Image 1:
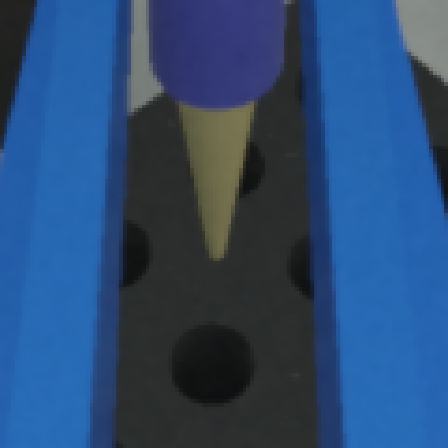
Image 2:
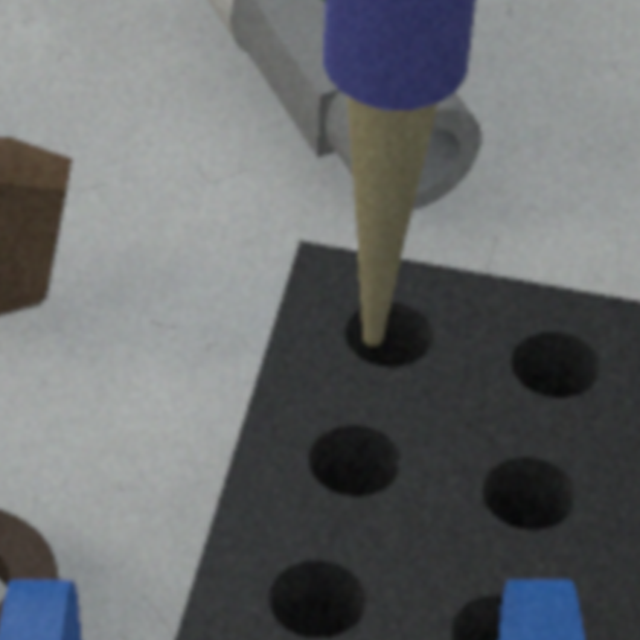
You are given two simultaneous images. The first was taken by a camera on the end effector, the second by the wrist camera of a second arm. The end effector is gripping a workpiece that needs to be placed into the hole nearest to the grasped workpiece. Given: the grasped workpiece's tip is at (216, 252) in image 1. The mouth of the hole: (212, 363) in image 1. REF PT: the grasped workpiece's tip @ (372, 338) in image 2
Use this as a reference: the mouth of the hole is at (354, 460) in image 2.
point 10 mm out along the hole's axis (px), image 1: (211, 325)
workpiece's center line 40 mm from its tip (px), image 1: (216, 50)
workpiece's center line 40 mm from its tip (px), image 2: (396, 56)
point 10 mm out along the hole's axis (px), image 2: (359, 406)
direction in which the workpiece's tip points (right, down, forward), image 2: [-0.03, 0.58, 0.81]
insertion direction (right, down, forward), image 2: [-0.03, 0.58, 0.81]
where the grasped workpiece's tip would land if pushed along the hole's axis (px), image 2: (361, 474)
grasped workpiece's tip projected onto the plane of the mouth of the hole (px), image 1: (216, 348)

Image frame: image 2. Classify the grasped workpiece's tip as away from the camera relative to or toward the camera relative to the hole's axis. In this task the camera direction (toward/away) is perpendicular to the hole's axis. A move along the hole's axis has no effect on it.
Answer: toward

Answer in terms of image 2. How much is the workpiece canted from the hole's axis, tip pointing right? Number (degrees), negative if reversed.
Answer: 0.0

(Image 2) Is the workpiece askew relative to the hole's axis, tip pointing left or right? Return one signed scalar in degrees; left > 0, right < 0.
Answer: 0.0

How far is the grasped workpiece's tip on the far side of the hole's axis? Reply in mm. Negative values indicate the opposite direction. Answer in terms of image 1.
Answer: 2

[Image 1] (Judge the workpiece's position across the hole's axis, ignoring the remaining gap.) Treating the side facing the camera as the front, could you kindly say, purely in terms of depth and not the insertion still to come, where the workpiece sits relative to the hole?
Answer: Behind it
